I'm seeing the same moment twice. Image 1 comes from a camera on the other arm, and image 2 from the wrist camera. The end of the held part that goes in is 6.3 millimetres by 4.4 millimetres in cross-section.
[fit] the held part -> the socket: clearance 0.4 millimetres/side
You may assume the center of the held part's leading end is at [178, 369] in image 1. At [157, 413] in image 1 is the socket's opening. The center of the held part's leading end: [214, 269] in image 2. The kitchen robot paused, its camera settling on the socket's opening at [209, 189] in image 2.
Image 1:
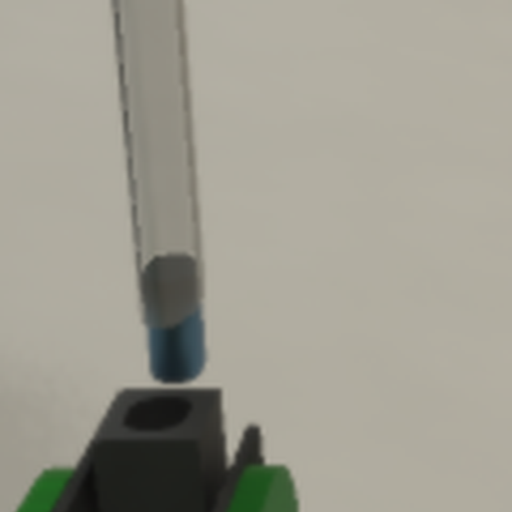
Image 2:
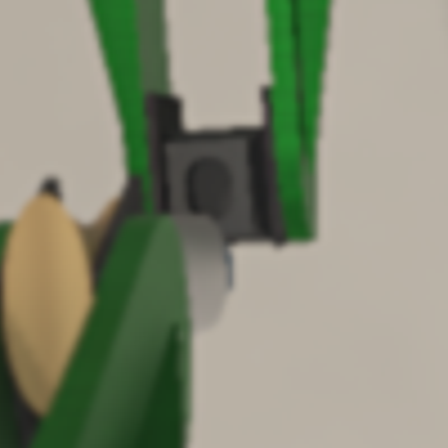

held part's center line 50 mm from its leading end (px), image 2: [122, 289]
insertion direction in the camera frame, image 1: [0.01, 0.91, 0.41]

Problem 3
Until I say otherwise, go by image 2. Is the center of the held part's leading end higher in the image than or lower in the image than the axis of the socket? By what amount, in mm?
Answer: lower, 8.9 mm

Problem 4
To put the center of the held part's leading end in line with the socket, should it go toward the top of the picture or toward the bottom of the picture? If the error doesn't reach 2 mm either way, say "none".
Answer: up

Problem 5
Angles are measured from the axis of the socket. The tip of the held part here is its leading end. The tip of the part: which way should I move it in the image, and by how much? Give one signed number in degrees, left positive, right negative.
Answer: 2°

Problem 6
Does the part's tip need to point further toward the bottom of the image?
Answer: No

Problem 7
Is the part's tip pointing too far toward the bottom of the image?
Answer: Yes
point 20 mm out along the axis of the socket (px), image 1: [131, 182]
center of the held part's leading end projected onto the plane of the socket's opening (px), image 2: [214, 269]
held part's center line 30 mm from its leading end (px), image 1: [150, 30]
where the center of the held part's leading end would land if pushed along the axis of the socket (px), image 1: [179, 372]
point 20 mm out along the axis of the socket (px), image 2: [183, 194]
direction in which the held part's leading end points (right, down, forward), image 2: [-0.03, 0.01, 1.00]

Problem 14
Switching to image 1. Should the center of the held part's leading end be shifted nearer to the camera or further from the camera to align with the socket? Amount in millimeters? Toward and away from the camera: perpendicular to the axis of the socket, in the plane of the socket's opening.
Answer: nearer, 8.6 mm

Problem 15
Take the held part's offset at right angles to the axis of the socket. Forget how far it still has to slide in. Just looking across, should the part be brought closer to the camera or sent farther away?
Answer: closer
